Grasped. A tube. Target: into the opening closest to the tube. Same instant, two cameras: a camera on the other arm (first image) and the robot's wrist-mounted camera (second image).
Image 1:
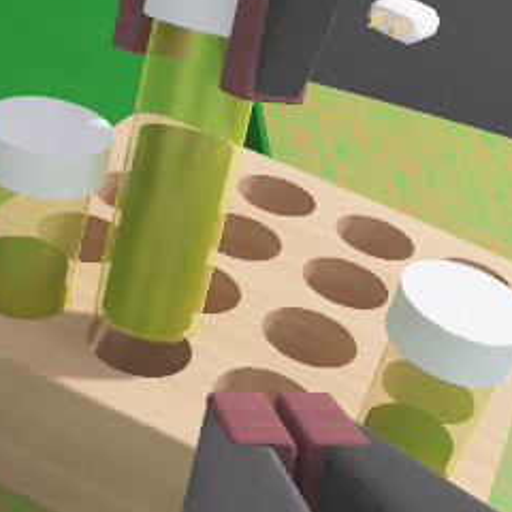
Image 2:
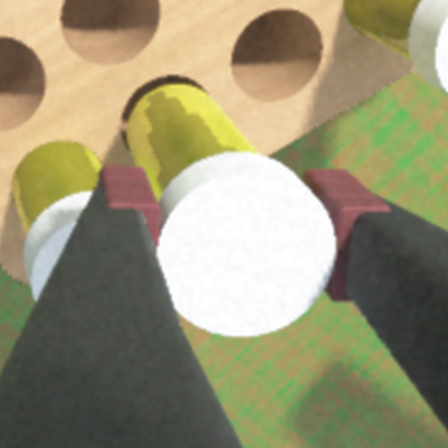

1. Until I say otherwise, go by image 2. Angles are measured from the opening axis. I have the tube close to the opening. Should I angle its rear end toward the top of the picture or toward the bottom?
Bottom
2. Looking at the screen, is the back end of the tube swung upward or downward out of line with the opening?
upward
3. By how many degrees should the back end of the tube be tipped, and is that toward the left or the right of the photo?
9.9°, toward the right.
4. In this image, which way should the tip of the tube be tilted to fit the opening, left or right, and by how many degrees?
Left, 9.9 degrees
